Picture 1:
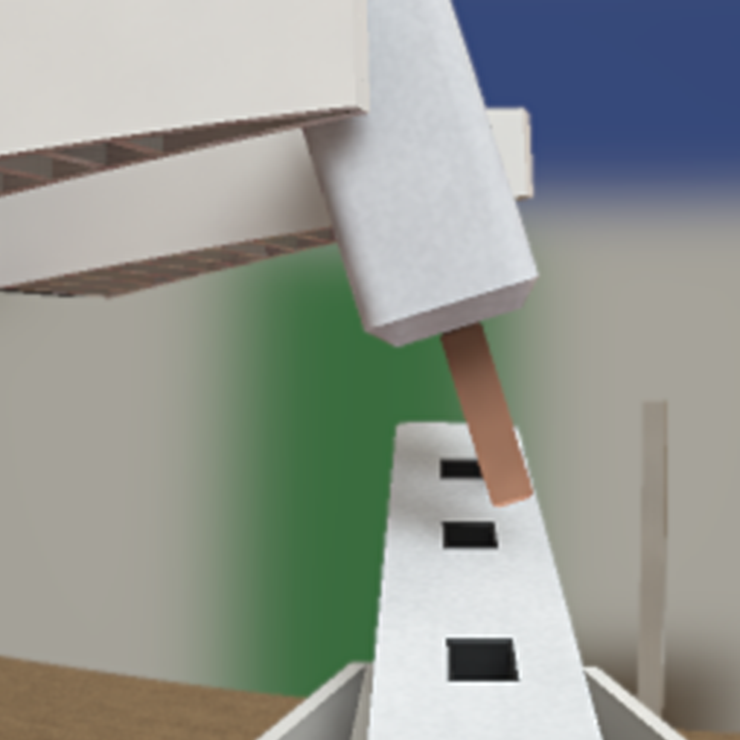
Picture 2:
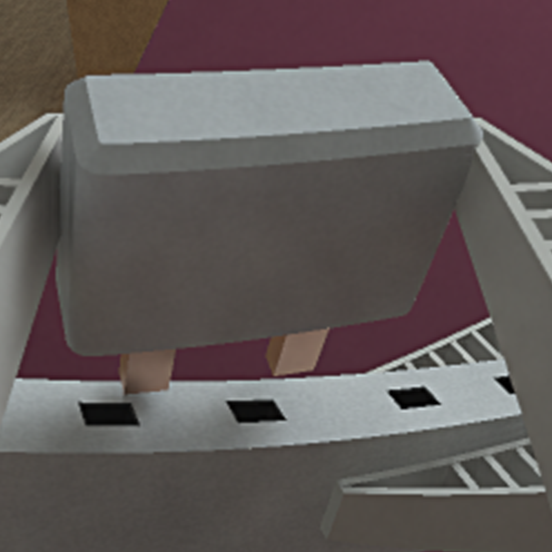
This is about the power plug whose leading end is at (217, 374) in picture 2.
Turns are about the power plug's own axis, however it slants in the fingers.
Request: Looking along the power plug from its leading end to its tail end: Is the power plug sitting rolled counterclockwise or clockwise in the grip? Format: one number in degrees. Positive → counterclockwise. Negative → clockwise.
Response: -17
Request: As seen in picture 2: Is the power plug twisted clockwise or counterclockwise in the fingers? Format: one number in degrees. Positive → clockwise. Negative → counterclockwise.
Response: -17
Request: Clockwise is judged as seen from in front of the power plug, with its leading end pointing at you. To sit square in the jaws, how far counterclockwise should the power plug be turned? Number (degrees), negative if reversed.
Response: 17
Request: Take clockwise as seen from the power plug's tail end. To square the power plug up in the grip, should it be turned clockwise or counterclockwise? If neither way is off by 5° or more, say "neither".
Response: Clockwise
